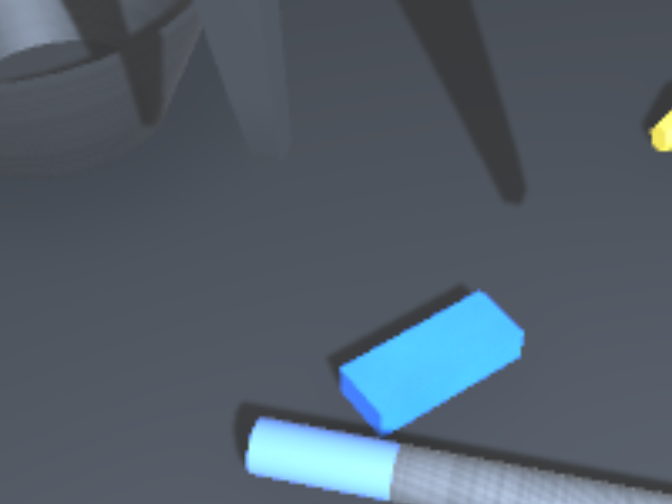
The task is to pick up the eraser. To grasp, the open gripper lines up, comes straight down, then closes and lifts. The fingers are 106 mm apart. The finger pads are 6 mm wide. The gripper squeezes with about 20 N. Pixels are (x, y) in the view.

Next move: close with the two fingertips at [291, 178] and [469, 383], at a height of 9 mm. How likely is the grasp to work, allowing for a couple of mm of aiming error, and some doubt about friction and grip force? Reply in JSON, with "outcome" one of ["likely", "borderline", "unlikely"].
{"outcome": "borderline"}
